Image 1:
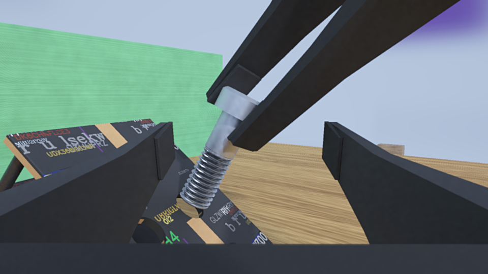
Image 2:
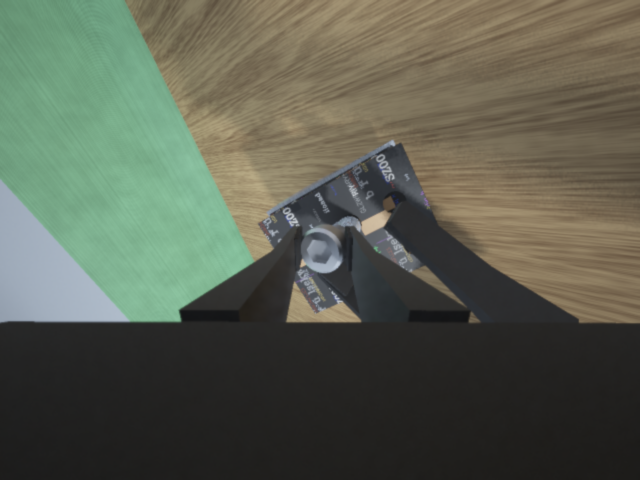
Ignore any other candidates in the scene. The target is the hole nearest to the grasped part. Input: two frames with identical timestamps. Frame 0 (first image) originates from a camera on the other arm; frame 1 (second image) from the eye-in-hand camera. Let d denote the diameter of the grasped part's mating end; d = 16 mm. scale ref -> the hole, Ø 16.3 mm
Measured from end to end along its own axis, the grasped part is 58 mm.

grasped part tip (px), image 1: (194, 201)
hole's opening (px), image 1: (190, 205)
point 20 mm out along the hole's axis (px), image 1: (214, 178)
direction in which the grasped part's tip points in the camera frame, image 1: [-0.46, 0.88, 0.11]
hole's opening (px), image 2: (350, 225)
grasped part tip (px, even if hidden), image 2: (350, 226)
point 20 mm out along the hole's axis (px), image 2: (351, 233)
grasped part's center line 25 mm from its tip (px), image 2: (339, 235)
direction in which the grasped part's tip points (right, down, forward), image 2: [0.39, -0.28, 0.88]
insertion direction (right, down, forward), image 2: [0.09, -0.31, 0.95]
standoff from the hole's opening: 0.32 cm
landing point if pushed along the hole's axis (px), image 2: (350, 225)
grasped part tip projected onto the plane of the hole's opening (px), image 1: (190, 205)

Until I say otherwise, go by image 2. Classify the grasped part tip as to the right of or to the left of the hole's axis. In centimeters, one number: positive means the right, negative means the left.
0.00

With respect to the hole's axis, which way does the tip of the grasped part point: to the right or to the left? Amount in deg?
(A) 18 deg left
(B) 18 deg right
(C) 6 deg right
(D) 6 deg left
B

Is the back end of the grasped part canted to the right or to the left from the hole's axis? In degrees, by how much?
18 deg left

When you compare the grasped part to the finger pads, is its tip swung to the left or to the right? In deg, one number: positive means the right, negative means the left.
22

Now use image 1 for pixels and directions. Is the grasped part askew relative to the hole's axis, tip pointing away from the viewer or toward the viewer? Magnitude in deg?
12 deg toward

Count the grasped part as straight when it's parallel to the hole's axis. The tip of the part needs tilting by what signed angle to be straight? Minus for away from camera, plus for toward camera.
-12°
